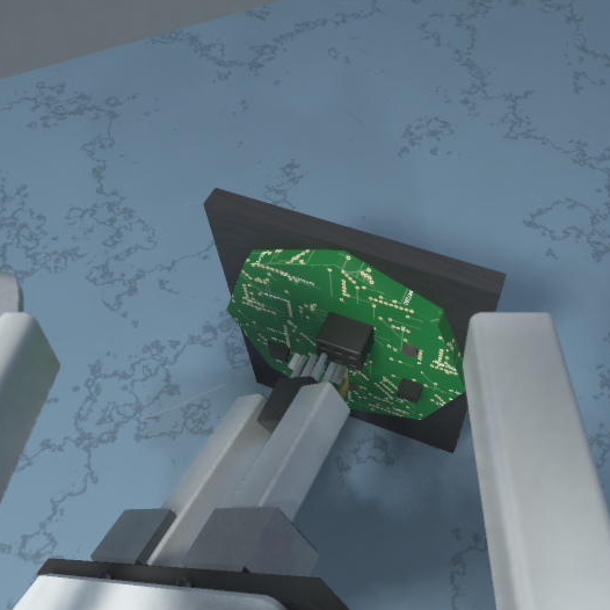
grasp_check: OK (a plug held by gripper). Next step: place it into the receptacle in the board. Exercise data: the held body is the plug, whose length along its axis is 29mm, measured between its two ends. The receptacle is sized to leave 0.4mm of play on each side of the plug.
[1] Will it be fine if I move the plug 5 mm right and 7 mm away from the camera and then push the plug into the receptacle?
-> Not yet. That move goes the wrong way. Twist the plug 36.8° clockwise, as seen from its back end. Shift the plug 5 mm right and 7 mm towards the camera. Then guide it straight in.
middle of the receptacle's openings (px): (338, 355)
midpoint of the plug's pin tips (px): (318, 359)
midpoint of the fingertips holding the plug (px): (293, 401)
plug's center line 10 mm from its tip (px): (307, 383)
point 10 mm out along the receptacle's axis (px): (326, 379)
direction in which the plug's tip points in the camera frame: [0.37, -0.78, 0.50]
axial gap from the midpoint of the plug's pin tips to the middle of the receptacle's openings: 1 mm
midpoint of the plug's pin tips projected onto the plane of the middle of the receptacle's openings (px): (320, 357)
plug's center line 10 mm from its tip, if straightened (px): (307, 383)
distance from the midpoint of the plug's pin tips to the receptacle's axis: 9 mm
